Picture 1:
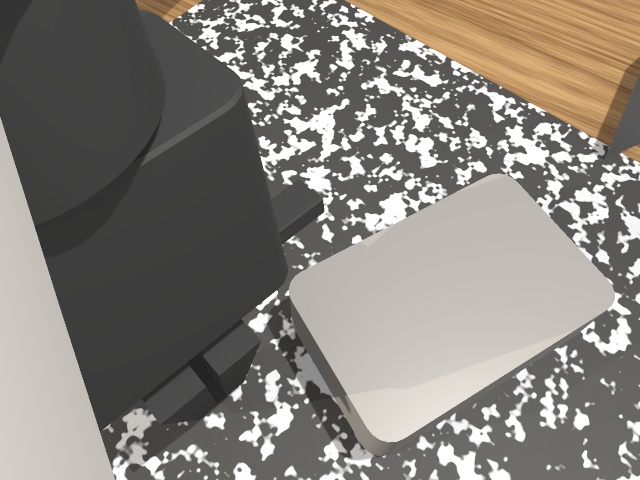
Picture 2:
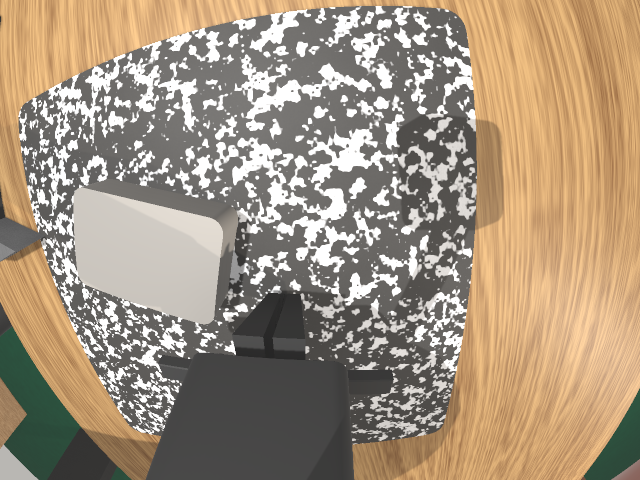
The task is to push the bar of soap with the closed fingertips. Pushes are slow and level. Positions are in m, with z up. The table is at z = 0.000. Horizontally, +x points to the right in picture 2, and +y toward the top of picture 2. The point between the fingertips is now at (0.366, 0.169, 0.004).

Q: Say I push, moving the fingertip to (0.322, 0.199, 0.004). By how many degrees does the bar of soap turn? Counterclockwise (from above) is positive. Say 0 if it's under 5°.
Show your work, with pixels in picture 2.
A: The push goes from (284, 300) to (197, 244).
In picture 2, it goes mostly left.
The center of mass is at (149, 247). Projected to the push's height, it's at (156, 241).
The push's line passes above the center of mass.
Pushing left, above the center of mass, turns it counterclockwise.
Answer: 12
